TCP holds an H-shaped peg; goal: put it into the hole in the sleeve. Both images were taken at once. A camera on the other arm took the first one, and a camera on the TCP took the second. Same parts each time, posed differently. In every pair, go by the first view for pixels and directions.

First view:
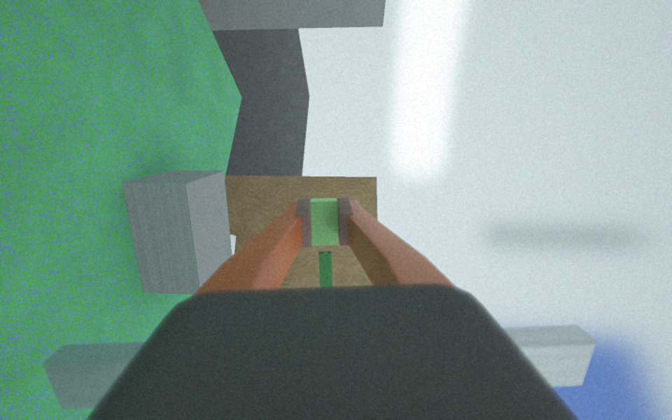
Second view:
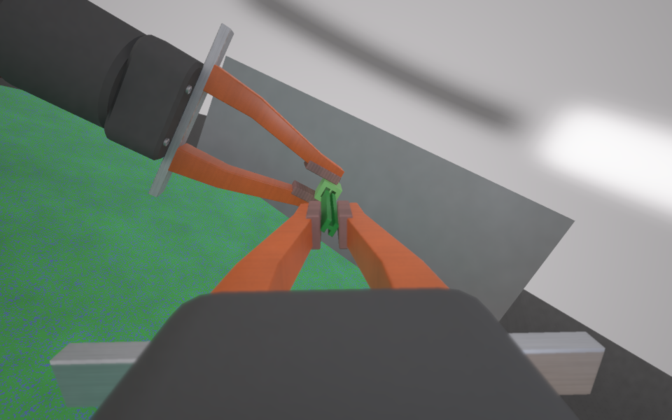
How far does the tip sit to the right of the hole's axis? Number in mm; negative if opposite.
0
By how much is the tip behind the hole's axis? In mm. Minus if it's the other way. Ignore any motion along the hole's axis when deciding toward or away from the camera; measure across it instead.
0
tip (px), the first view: (325, 252)
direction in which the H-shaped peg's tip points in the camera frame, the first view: [-0.02, -0.99, -0.16]
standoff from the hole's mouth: 6 mm

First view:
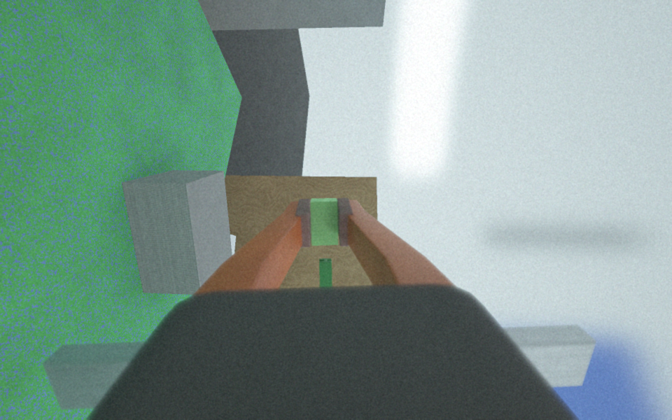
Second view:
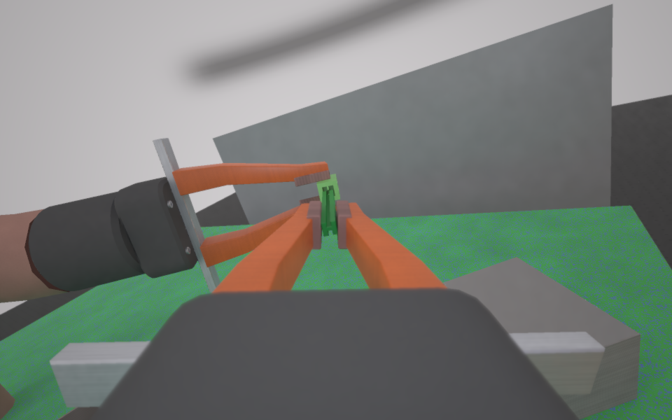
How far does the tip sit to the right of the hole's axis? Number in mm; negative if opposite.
0
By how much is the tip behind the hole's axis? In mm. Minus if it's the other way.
0
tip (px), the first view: (325, 260)
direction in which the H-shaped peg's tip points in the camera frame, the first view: [-0.02, -0.99, -0.16]
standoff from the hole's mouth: 11 mm

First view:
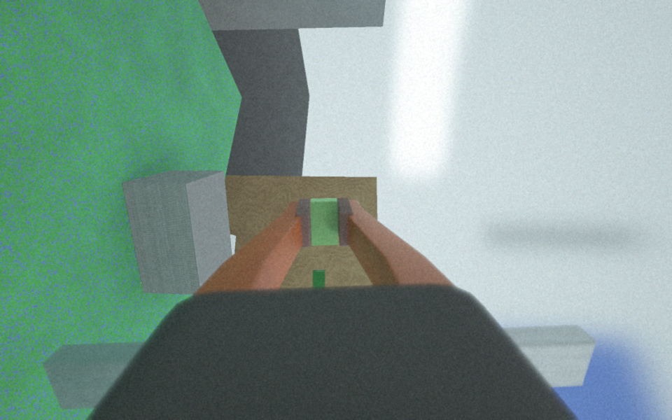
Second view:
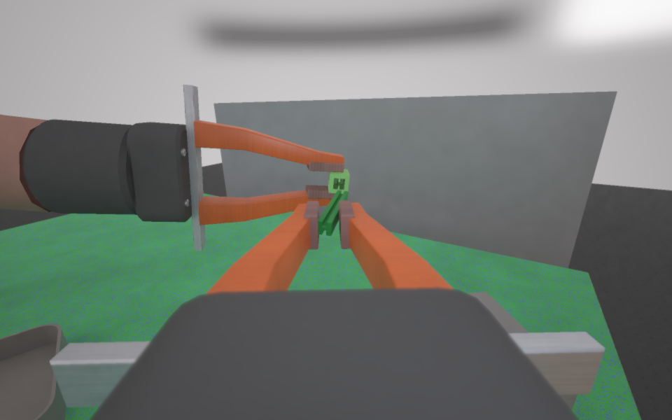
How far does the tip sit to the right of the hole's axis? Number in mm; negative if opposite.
-4
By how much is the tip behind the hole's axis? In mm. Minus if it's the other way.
+2
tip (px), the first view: (318, 270)
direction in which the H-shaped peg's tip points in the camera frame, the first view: [-0.01, -1.00, 0.03]
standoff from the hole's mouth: 18 mm

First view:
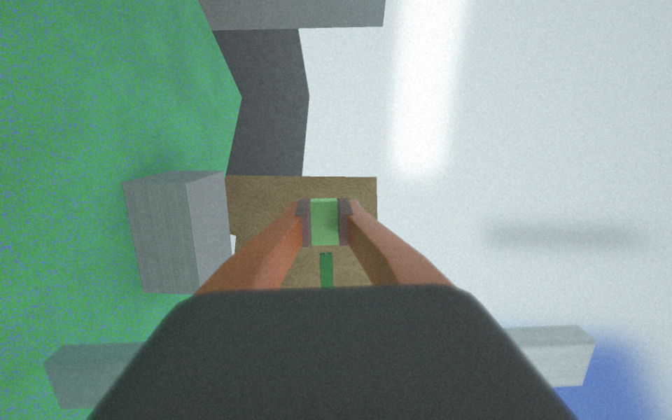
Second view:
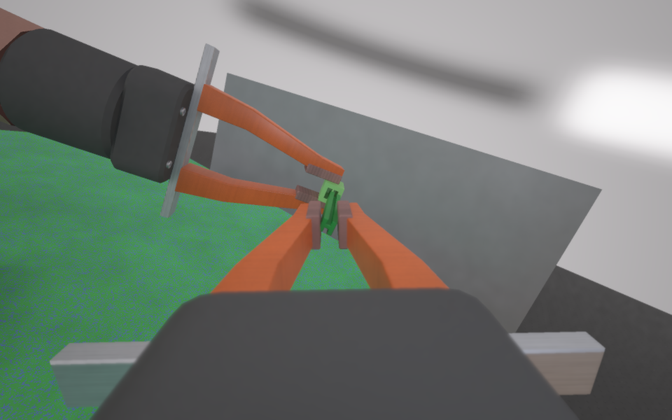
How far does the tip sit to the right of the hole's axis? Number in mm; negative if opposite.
+1
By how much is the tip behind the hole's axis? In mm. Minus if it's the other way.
+2
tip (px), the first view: (326, 253)
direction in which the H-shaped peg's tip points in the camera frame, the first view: [-0.02, -0.99, -0.11]
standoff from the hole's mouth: 8 mm

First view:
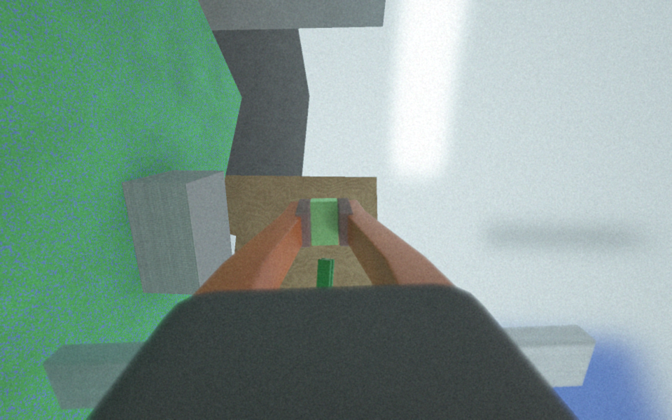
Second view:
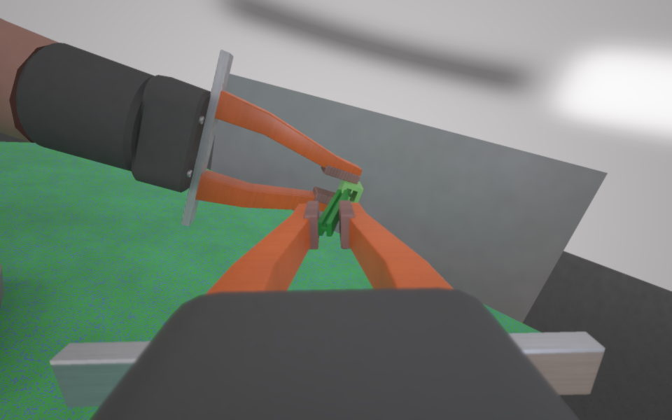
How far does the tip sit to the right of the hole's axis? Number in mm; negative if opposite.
+1
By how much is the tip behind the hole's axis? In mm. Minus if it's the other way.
-6
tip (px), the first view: (326, 259)
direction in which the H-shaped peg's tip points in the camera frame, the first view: [0.07, -1.00, 0.02]
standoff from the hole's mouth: 8 mm

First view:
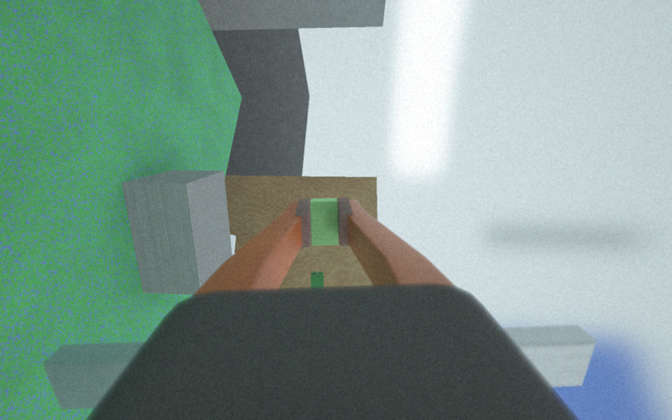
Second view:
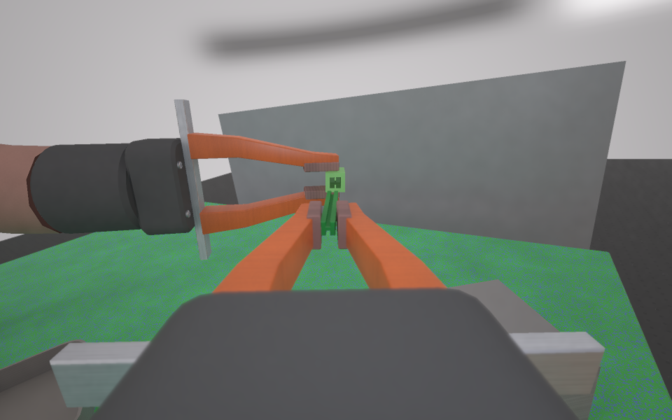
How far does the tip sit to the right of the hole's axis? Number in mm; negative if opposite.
-5
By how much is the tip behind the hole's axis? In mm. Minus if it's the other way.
-2
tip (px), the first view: (317, 273)
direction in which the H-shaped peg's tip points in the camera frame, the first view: [-0.02, -0.99, -0.12]
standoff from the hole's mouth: 18 mm
